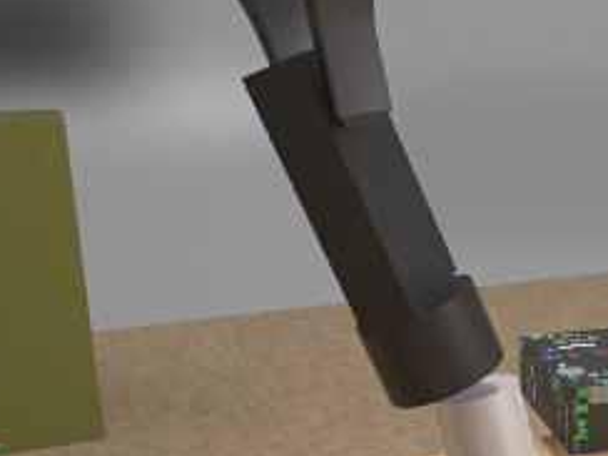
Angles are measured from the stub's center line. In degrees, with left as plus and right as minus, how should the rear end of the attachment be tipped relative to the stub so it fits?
-10°
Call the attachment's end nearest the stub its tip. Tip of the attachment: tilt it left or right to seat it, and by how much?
Left by 10°
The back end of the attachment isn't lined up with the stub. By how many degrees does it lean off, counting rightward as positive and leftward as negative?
-10°
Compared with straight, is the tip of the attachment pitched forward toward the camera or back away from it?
The tip is pitched back away from the camera.
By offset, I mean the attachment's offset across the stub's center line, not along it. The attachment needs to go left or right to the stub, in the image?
Right
